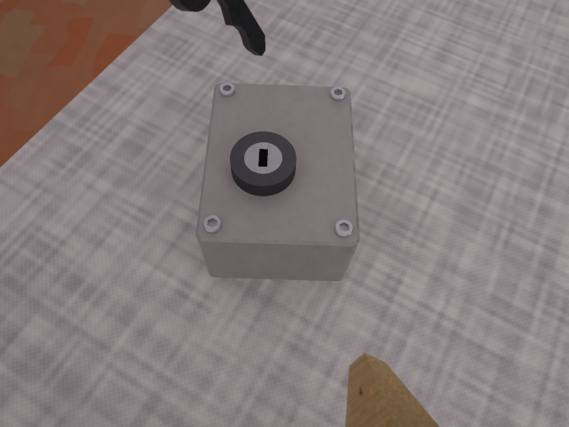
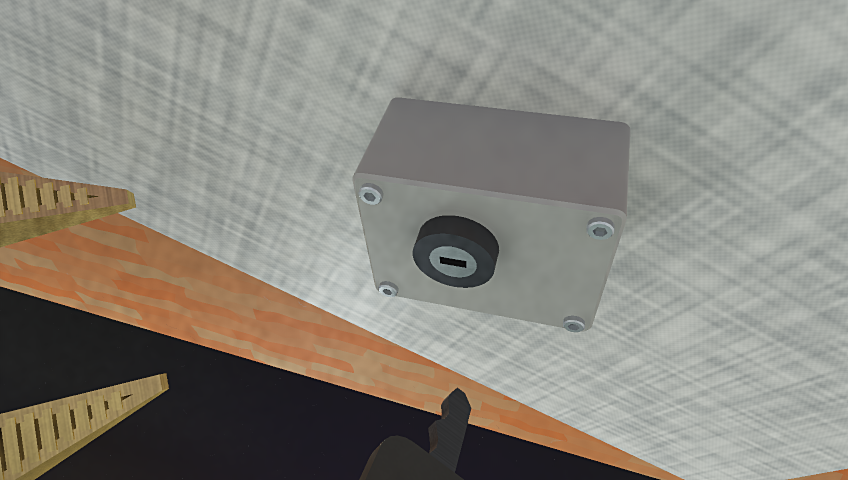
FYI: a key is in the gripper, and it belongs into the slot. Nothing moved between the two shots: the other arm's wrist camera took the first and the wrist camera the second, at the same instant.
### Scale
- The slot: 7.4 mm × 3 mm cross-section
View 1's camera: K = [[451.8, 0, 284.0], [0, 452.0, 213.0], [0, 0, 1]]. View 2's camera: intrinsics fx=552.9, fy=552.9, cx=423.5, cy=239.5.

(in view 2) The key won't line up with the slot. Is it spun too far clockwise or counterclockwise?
It's spun 31° too far clockwise.
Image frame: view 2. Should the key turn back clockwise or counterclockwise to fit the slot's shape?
counterclockwise
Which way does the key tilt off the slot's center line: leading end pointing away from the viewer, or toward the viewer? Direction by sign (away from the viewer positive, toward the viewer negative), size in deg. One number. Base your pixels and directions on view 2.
27
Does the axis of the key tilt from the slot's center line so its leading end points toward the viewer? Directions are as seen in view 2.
No
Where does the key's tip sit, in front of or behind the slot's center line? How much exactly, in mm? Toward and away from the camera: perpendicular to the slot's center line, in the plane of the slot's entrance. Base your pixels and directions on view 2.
In front, 2 mm
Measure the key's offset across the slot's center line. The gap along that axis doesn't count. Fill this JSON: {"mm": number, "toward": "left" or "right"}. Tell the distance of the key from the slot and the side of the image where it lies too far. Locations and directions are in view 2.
{"mm": 9, "toward": "right"}
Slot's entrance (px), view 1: [263, 157]
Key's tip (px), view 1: [260, 52]
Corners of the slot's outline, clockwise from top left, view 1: [259, 148], [268, 149], [267, 166], [258, 166]
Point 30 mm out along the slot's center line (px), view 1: [261, 96]
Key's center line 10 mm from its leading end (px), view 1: [242, 25]
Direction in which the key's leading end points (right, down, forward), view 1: [0.43, 0.45, 0.79]
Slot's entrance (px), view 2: [453, 262]
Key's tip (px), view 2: [457, 393]
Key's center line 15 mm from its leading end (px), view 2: [443, 440]
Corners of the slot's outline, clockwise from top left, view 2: [439, 256], [466, 260], [466, 267], [440, 263]
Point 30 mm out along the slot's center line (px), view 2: [424, 359]
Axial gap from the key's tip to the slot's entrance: 37 mm
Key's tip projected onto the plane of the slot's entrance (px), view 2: [488, 266]
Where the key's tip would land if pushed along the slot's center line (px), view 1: [262, 135]
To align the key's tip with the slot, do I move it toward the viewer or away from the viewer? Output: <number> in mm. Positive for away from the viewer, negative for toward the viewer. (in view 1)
-10
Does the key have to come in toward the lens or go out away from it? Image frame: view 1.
in
